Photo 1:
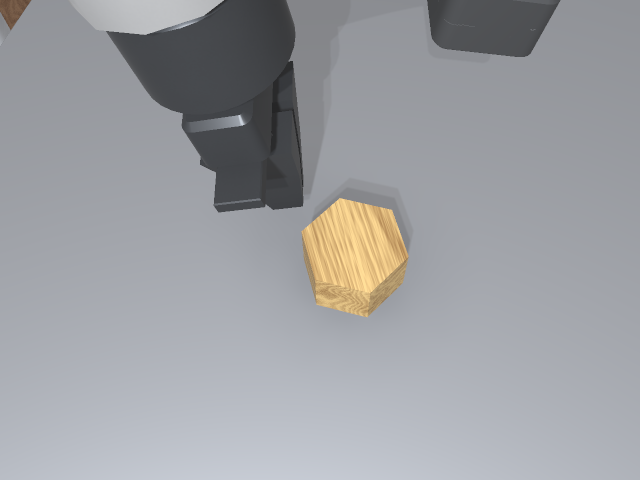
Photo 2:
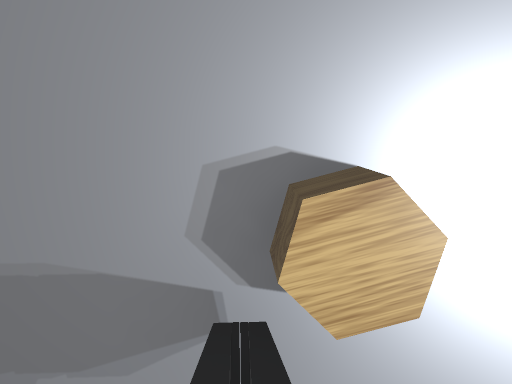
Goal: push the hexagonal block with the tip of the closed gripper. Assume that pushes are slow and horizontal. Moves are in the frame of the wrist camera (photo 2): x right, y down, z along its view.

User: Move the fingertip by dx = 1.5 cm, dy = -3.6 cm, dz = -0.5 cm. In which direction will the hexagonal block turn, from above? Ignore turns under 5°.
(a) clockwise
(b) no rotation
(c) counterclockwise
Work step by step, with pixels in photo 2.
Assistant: The push goes from (239, 339) to (290, 225).
In photo 2, it goes mostly up.
The center of mass is at (348, 245).
The push's line passes left of the center of mass.
Pushing up, left of the center of mass, turns it clockwise.
Answer: a

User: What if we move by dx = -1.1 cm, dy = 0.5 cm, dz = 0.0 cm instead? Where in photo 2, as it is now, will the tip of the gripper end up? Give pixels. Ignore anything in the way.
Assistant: (206, 355)

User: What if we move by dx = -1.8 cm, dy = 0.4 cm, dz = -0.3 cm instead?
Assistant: (178, 355)

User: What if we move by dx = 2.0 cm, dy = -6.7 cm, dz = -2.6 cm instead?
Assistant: (316, 106)
